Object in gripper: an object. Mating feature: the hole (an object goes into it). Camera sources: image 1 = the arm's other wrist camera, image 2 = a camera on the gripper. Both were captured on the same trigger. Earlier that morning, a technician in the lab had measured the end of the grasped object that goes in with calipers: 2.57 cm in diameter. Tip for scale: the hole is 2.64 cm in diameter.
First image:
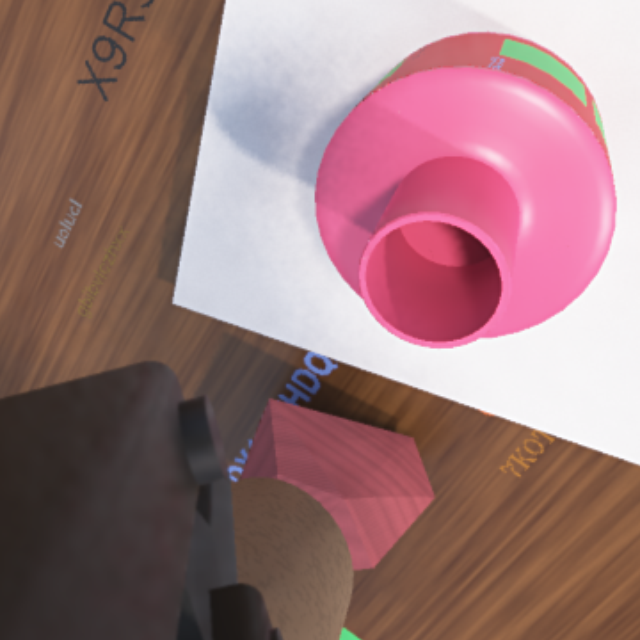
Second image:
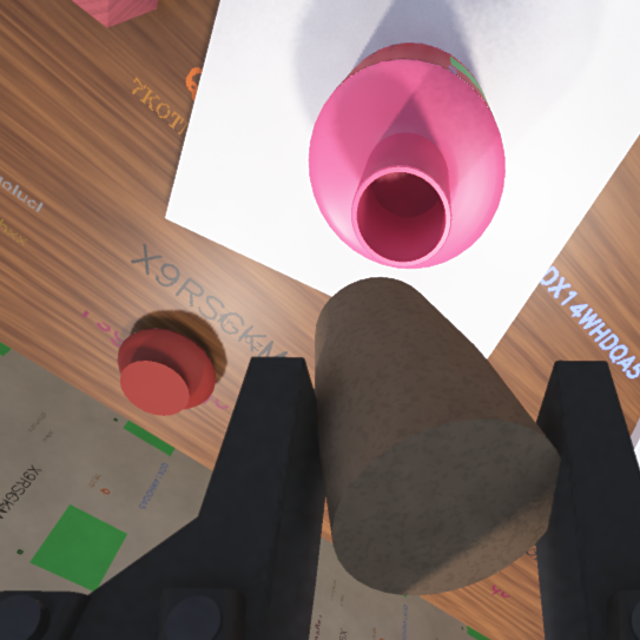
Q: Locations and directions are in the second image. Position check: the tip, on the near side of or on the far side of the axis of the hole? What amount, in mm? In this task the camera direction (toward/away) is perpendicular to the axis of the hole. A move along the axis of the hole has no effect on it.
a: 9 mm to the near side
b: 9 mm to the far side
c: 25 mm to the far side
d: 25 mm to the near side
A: a

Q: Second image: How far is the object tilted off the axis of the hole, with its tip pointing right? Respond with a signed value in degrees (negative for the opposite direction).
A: -16

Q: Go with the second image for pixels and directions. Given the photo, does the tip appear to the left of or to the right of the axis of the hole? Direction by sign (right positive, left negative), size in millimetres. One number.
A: -2

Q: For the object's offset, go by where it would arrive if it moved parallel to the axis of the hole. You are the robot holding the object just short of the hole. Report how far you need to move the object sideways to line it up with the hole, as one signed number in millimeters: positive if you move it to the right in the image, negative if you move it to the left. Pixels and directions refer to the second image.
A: +2 mm
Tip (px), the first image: (270, 560)
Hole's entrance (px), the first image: (431, 282)
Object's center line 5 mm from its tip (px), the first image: (256, 576)
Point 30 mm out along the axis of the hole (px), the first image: (410, 348)
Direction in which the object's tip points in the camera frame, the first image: [0.46, -0.02, 0.89]
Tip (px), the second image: (376, 333)
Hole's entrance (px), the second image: (401, 219)
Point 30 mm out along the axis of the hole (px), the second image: (396, 257)
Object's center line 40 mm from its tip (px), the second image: (446, 498)
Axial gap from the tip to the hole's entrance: 86 mm
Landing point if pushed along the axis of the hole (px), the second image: (400, 187)
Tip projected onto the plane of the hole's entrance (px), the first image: (388, 289)

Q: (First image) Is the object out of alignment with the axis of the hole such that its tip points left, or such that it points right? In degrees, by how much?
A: Right, 8 degrees

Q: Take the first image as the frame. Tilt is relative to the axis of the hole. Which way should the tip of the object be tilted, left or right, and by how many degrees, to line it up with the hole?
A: Left, 8 degrees
